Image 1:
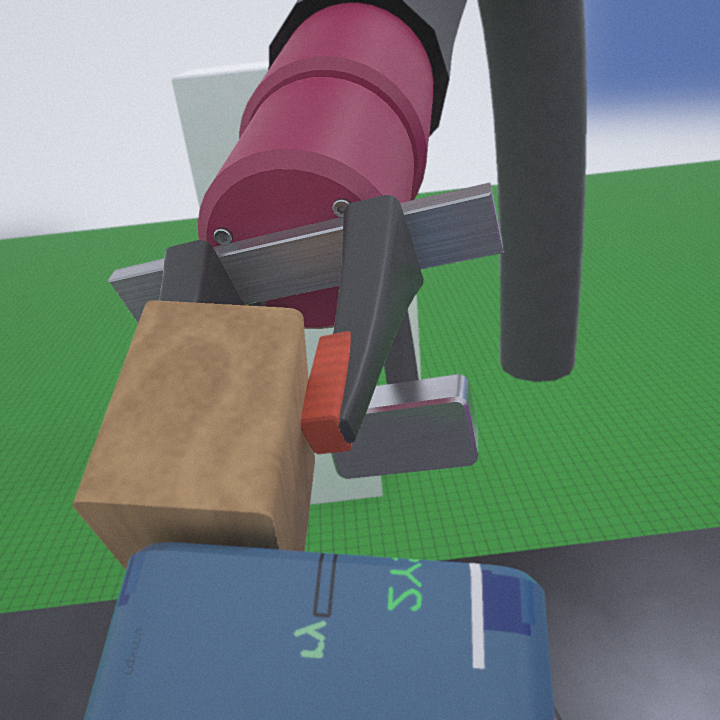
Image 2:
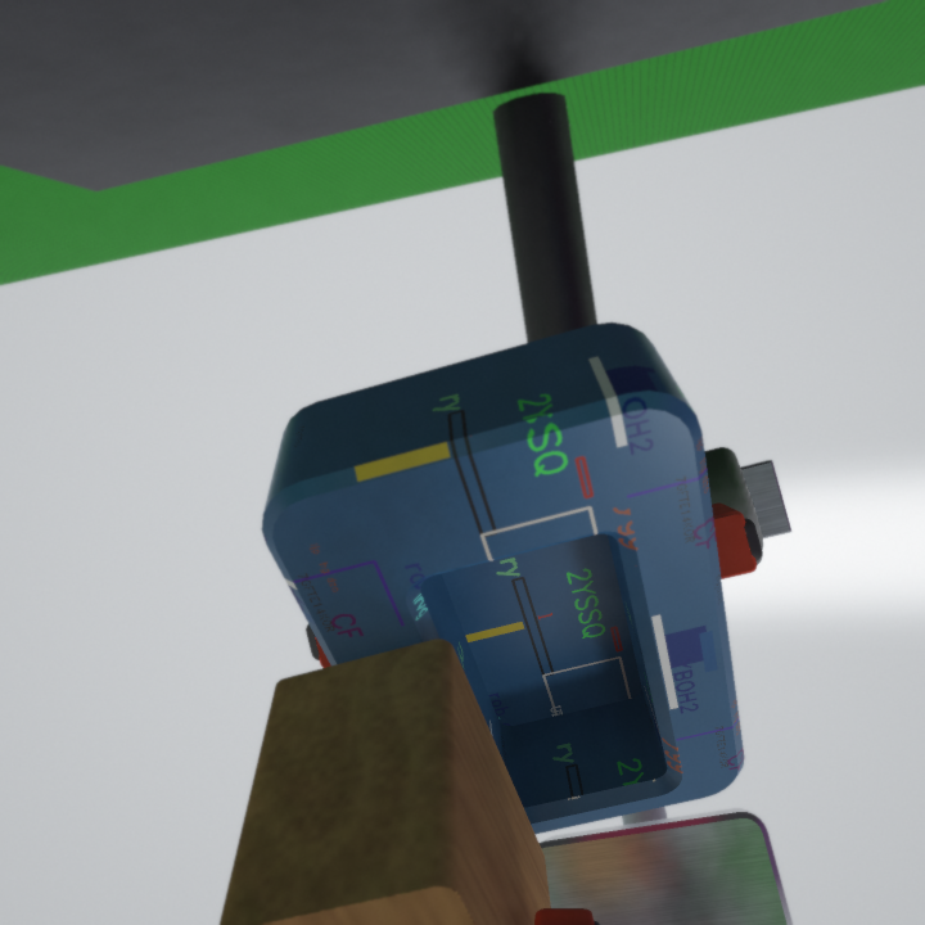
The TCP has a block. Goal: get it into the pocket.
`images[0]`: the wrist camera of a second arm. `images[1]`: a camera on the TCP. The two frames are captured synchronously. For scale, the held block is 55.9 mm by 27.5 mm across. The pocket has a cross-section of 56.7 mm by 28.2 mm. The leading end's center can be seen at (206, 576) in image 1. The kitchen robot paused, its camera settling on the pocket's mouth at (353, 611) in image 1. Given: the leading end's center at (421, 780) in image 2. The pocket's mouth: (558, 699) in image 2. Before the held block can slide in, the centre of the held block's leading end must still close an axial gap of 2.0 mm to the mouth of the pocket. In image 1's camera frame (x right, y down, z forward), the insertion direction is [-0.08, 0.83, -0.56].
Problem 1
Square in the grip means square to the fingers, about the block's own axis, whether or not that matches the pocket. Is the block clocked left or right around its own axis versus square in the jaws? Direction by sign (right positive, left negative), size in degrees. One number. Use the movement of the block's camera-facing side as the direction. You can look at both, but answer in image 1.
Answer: 20
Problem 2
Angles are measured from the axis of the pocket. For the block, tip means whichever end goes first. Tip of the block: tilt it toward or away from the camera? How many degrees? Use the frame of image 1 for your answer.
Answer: Away, 3°
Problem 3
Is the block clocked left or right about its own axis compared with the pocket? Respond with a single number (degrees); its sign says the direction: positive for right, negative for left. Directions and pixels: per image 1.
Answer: 2
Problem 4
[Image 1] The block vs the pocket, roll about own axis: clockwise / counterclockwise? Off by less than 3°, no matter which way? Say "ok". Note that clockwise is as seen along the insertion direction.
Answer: ok
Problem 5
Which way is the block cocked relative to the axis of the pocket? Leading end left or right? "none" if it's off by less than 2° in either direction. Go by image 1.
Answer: none
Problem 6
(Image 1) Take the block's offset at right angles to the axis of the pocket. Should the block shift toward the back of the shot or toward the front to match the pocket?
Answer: Toward the back
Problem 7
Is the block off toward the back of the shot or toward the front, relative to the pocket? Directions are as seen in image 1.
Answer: Toward the front
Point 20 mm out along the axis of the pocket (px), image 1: (361, 504)
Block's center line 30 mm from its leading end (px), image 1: (237, 424)
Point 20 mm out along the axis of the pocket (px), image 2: (582, 818)
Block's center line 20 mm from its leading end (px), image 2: (419, 901)
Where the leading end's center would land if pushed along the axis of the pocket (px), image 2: (421, 769)
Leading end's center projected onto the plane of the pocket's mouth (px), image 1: (203, 588)
